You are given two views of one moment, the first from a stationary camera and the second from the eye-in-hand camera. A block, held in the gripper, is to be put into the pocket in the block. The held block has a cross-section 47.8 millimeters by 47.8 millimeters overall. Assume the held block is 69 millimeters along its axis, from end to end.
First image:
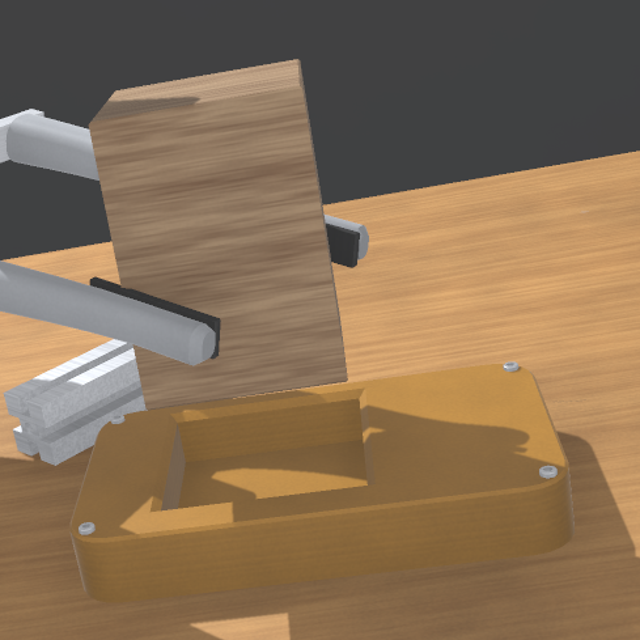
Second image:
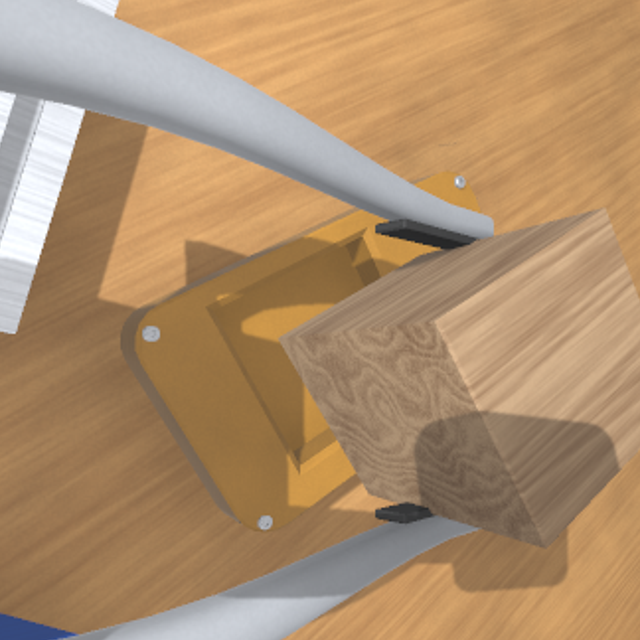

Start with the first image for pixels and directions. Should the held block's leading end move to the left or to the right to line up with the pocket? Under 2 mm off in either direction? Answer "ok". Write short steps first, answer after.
Leading end at (249, 362), pocket at (264, 446)
Gap along the axis ≈ 27.0 mm
Pushed straight in, it lands at (266, 457)
Its miss has a component of 0.2 px to the right
Scale that way ≈ 3.86 px/mm
Offset = 0.2 / 3.86 = 0.1 mm
=> ok
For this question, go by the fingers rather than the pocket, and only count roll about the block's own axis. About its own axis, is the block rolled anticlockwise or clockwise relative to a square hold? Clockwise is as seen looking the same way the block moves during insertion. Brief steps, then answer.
Across its leading end, its midline runs from (157, 376) to (341, 348)
Square in the fingers, that would run from (174, 358) to (329, 367)
So it's rolled about 31° anticlockwise
=> Anticlockwise
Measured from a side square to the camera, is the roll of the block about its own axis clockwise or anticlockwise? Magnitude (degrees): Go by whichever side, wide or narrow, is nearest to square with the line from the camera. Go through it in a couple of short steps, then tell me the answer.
Across its leading end, its midline runs from (157, 376) to (341, 348)
Square to the camera, that would run from (157, 378) to (341, 346)
So it's rolled about 5° clockwise
=> Clockwise, 5°
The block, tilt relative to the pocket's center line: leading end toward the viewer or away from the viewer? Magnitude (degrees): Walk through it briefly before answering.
If it were straight, the block would be seen about 67° from end-on
It's seen about 71° from end-on
Its tail end leans 71 - 67 = 4° away from the viewer, so its leading end points toward the viewer
=> Toward, 4°
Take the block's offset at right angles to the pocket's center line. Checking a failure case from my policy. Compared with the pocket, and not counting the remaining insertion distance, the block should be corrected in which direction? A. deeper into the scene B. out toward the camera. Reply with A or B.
A
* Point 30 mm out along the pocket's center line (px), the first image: (244, 341)
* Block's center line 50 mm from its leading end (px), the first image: (214, 168)
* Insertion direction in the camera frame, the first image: [0.18, 0.92, 0.34]
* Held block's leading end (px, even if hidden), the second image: (394, 371)
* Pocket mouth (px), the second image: (335, 348)
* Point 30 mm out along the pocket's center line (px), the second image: (388, 351)
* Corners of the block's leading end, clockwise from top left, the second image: (279, 339), (418, 257), (485, 397), (368, 491)
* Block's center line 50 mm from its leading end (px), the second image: (512, 371)
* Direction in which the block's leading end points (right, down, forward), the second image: [-0.62, 0.00, 0.78]
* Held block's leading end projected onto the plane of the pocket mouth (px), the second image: (346, 366)
